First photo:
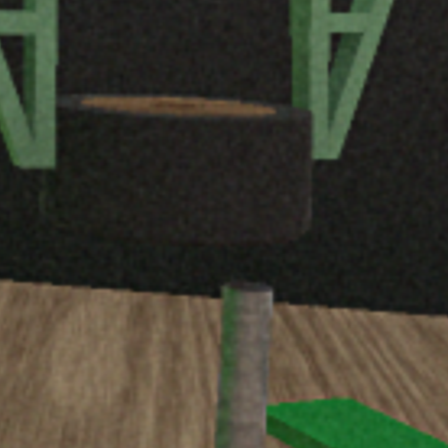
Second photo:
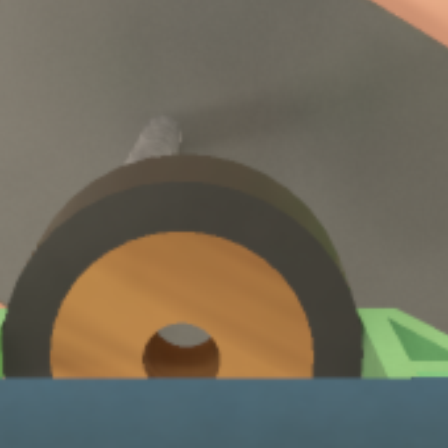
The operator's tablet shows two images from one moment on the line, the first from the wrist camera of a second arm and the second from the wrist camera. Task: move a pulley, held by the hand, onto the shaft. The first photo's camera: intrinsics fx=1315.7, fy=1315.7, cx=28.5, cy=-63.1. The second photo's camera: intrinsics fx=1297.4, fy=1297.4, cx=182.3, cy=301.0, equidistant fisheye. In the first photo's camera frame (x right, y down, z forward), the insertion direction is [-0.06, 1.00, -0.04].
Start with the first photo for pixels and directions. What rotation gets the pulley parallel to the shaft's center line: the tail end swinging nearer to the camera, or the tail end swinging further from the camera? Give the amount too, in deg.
0°
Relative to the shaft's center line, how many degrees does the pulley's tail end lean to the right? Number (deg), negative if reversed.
-1
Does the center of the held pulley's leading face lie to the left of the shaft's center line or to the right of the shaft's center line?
left
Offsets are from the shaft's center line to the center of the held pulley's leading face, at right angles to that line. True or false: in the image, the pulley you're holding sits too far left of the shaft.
True
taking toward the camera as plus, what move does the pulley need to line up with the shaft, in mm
+4.5 mm
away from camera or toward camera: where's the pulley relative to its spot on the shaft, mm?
away from camera, 4.5 mm
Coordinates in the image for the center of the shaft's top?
(248, 286)
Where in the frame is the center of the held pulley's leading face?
(173, 221)
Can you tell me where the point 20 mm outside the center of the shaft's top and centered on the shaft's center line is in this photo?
(256, 130)
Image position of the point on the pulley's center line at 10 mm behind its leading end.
(176, 146)
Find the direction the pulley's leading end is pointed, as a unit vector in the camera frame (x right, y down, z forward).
[-0.04, 1.00, -0.04]
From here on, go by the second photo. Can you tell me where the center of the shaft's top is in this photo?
(122, 226)
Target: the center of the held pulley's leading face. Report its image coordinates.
(185, 313)
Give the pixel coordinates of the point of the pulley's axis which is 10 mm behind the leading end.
(183, 342)
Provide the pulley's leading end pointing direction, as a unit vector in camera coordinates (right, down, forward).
[0.03, -0.29, 0.96]
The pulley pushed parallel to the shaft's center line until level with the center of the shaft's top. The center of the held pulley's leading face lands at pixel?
(189, 296)
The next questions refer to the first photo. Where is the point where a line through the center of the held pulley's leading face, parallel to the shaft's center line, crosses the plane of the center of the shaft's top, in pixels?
(171, 272)
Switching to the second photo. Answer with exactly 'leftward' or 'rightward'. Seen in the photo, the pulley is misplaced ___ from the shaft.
rightward
